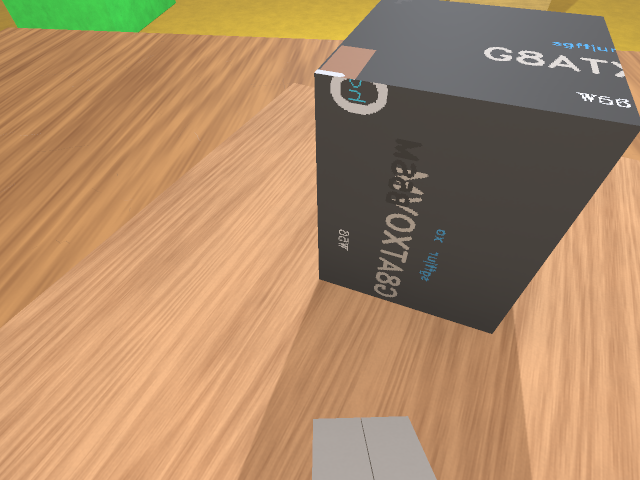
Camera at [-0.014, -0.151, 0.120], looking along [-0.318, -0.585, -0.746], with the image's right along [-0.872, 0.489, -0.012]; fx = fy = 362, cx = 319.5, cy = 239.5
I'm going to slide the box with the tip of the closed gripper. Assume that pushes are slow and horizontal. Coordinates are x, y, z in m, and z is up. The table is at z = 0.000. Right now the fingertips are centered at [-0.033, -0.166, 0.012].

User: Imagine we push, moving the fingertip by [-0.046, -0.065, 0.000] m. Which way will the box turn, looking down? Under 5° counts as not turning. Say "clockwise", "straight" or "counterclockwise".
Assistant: clockwise

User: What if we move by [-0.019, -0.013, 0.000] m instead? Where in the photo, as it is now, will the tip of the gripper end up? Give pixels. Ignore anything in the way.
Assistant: [390, 369]

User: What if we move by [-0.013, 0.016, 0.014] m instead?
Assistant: [454, 469]
